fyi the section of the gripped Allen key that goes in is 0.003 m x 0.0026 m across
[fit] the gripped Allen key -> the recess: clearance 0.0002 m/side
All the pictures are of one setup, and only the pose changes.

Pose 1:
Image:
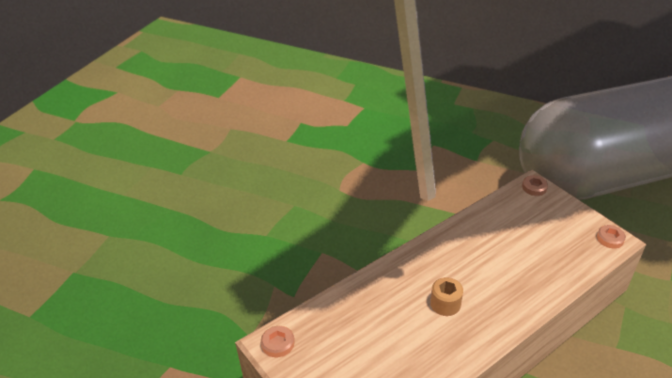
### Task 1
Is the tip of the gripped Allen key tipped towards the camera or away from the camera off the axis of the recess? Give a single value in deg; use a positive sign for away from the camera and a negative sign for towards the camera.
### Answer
5

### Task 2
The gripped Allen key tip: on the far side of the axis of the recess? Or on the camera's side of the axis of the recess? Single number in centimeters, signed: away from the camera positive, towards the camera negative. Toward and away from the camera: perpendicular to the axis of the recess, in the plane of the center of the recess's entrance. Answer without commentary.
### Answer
0.45

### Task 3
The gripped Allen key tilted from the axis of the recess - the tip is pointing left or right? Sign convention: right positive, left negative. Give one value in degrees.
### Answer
8
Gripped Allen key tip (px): (428, 195)

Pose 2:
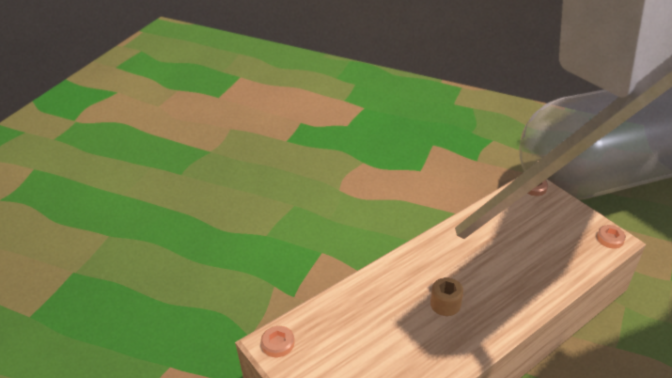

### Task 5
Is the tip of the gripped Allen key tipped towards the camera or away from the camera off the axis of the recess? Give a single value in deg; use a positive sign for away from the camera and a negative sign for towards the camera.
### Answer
21

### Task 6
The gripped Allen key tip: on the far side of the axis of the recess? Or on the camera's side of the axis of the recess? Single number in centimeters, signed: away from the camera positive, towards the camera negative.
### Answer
0.22

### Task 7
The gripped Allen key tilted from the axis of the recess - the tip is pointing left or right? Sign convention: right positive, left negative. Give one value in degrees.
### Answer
-22
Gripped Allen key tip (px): (461, 231)

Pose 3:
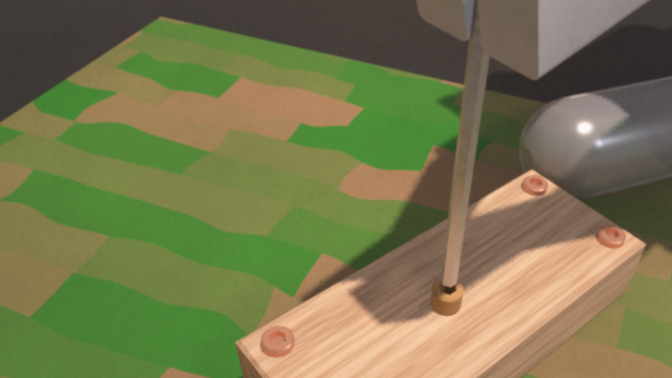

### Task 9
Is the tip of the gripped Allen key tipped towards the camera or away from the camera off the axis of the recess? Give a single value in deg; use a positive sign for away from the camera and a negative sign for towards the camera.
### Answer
0

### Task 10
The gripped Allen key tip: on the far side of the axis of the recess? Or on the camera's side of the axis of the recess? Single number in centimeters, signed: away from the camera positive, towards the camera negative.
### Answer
0.00

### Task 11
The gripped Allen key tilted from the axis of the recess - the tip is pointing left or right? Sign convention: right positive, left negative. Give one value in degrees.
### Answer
0
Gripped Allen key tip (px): (448, 281)

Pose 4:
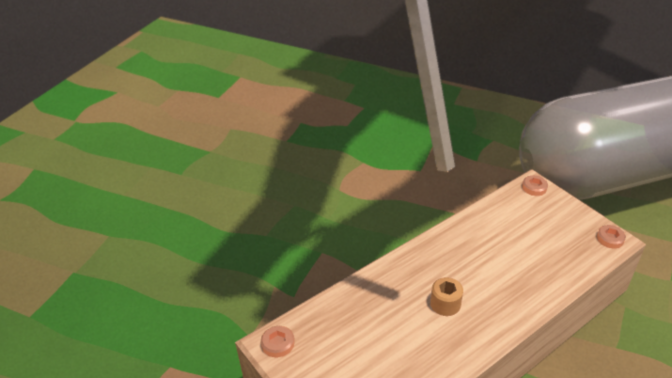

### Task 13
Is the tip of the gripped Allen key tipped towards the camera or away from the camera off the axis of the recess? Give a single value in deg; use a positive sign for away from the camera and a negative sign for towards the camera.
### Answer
-3

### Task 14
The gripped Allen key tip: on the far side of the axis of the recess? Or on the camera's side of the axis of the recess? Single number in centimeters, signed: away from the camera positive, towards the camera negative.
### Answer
-0.21

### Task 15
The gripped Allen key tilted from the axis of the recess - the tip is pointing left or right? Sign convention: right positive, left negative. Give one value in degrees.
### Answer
14
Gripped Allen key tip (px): (445, 167)

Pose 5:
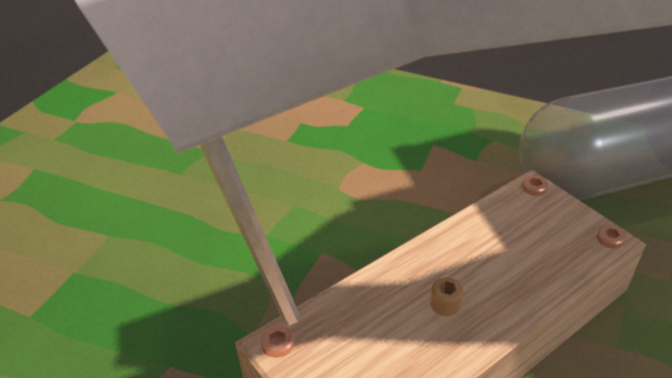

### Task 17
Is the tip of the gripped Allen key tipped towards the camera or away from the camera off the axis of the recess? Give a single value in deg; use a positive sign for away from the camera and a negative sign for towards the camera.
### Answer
3

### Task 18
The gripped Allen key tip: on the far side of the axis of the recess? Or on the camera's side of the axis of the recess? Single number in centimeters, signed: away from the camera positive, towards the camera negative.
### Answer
-0.74

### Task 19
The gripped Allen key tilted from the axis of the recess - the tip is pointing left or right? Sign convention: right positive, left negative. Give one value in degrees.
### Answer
10
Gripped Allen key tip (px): (291, 318)

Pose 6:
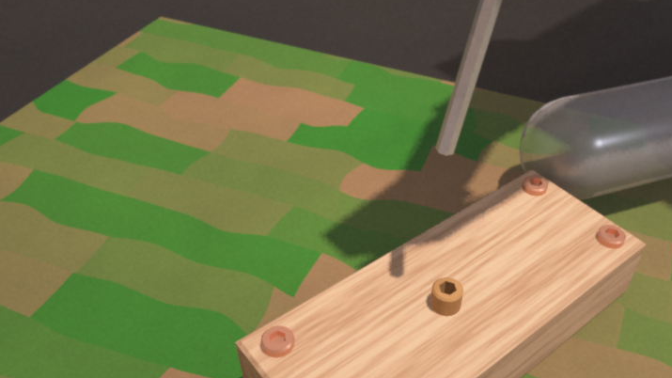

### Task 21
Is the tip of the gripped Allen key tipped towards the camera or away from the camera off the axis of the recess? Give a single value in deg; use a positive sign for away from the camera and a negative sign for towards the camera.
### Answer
-14

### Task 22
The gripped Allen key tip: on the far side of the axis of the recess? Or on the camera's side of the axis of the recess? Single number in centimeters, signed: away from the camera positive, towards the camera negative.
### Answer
0.36

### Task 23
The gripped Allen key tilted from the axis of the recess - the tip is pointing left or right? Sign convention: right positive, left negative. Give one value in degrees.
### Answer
-10
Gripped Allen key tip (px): (444, 151)

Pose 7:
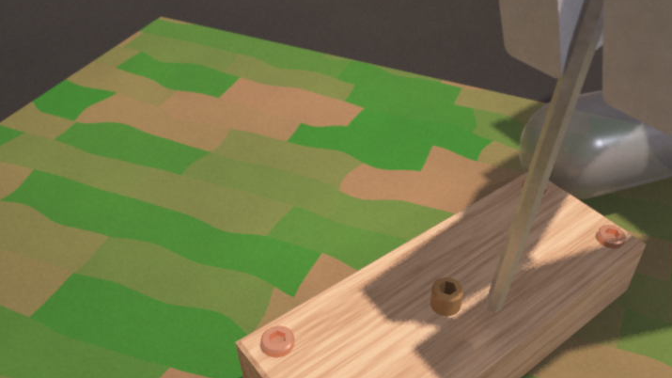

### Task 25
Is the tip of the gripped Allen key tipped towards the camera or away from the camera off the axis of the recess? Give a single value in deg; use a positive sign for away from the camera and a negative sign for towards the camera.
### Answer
3

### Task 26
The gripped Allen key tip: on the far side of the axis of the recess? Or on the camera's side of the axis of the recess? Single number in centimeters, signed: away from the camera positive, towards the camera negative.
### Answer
-0.47

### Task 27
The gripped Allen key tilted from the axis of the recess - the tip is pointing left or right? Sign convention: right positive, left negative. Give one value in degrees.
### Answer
-4
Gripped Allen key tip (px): (493, 306)

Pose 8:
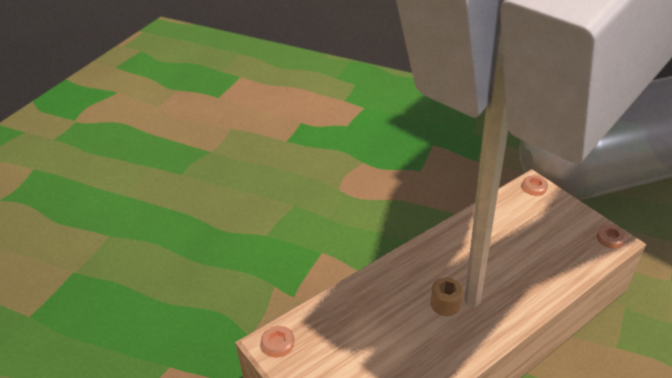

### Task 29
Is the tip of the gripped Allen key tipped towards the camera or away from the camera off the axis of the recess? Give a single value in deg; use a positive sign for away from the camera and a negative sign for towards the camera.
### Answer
11

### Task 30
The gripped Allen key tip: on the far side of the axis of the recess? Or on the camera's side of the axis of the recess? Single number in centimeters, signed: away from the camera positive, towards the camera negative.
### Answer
-0.25

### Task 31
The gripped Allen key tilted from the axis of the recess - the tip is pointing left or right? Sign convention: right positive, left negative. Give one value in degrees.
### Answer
1
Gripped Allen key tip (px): (472, 301)
